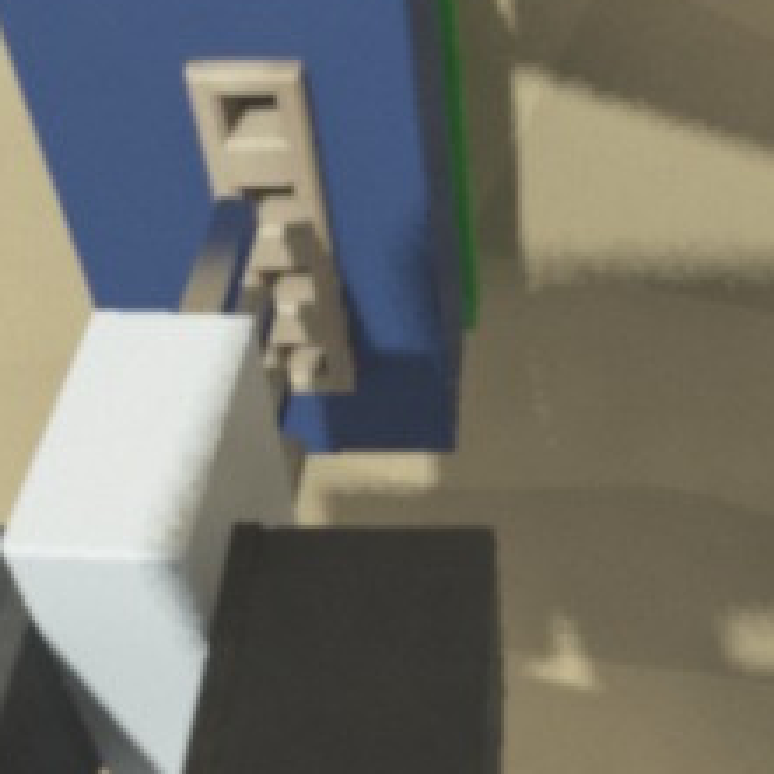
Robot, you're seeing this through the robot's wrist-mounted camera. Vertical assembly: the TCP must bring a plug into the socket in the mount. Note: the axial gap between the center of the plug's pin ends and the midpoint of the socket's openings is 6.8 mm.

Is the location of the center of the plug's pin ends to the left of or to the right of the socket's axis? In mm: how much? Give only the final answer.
right, 1 mm
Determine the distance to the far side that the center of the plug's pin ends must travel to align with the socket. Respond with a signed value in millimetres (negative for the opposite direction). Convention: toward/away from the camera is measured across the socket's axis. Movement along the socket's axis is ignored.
-2
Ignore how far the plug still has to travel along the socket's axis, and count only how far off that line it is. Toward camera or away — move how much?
2 mm toward the camera.
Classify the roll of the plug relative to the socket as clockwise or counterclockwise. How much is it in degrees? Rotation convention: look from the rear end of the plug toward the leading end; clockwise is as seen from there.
clockwise, 1 degree
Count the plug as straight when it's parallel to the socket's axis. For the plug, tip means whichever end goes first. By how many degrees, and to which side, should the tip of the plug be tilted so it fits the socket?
3° to the left
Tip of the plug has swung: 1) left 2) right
2
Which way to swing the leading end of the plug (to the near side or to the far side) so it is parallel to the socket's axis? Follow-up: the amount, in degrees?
far side, 1 degree
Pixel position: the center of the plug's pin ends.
[266, 338]
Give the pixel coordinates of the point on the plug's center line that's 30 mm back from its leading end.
[160, 725]
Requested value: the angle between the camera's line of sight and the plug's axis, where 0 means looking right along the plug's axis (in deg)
48 degrees
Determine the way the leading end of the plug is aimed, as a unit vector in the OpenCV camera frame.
[0.05, -0.69, 0.72]
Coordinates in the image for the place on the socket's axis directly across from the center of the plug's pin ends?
[263, 317]
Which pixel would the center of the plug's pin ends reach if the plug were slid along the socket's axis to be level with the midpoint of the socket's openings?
[280, 273]
